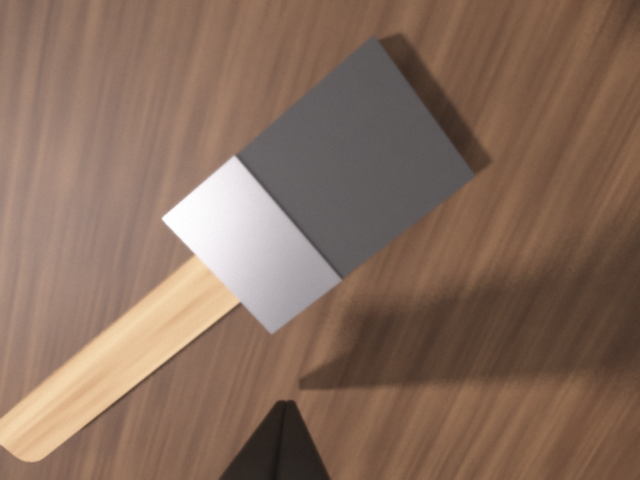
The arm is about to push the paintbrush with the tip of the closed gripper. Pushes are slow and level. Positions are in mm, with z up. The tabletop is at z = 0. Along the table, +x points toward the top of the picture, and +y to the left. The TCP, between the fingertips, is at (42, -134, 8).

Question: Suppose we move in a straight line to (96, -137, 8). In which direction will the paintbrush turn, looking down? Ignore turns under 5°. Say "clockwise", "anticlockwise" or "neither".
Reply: anticlockwise
